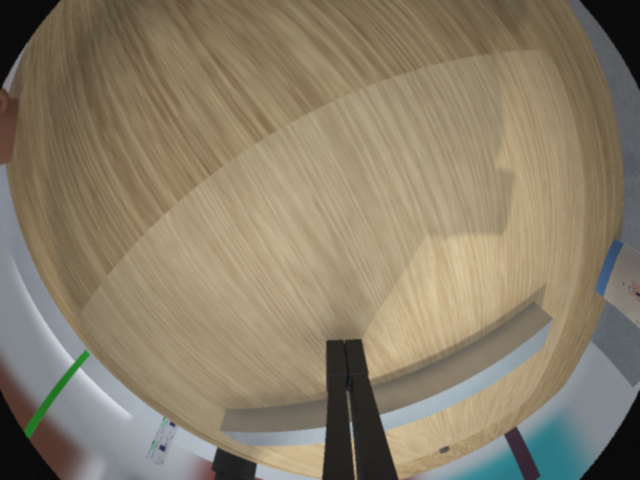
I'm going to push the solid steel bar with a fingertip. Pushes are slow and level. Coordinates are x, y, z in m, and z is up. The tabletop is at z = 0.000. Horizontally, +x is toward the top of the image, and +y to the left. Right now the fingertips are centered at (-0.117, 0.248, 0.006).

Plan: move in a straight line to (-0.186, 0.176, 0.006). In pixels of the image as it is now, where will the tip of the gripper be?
(436, 399)

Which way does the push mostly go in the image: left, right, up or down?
right

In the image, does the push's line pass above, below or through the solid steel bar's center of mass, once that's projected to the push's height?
Above it

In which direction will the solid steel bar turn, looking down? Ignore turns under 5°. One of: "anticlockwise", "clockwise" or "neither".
clockwise

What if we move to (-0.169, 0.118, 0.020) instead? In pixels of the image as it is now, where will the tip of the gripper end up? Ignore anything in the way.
(512, 378)
